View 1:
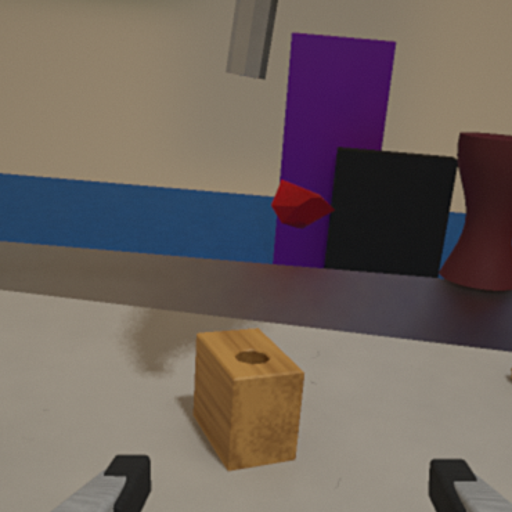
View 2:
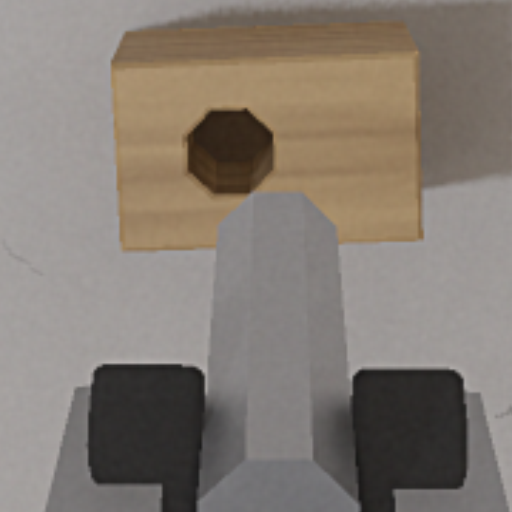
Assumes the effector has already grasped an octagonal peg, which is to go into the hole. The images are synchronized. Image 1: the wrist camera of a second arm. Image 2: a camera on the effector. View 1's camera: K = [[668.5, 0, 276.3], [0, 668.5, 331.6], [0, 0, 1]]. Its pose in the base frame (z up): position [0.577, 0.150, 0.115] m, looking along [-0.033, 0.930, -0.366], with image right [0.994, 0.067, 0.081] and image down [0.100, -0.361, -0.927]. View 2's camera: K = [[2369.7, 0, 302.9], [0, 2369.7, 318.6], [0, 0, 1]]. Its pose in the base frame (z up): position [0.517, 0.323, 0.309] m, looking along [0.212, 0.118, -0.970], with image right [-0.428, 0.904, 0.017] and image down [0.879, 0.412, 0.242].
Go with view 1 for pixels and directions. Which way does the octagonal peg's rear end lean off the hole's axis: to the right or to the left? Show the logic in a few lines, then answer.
Tip at (245, 76)
10 mm back along its center line: (251, 36)
If it were straight, that would be at (247, 35)
The difference has a component of 3.7 px to the right
At about 3.78 px/mm, that's 3.7 / 3.78 = 1.0 mm
Its rear end leans asin(1.0 / 10) = 6° that way, so its tip points to the left
Answer: Right
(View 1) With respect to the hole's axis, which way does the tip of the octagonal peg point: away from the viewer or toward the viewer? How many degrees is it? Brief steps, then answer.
If it were straight, the octagonal peg would be seen about 89° from end-on
It's seen about 91° from end-on
Its rear end leans 91 - 89 = 2° away from the viewer, so its tip points toward the viewer
Answer: 2° toward
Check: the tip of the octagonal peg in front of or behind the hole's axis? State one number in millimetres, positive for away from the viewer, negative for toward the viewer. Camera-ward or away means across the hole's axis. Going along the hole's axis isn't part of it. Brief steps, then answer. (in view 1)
Tip at (245, 76), hole at (252, 356)
Gap along the axis ≈ 81.2 mm
Pushed straight in, it lands at (228, 351)
Its miss has a component of 3.4 px away from the viewer
Scale that way ≈ 1.28 px/mm
Offset = 3.4 / 1.28 = 2.7 mm
Answer: 2.7
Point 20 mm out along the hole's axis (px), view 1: (256, 295)
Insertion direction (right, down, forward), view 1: [-0.08, 0.93, 0.37]
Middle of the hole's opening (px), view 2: (230, 152)
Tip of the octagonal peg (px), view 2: (277, 248)
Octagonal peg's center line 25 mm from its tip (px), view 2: (277, 352)
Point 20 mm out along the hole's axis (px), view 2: (228, 184)
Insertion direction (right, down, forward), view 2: [-0.02, -0.24, 0.97]
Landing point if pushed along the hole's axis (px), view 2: (272, 102)
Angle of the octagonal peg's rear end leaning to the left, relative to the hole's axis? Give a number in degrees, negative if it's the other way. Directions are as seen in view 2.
0
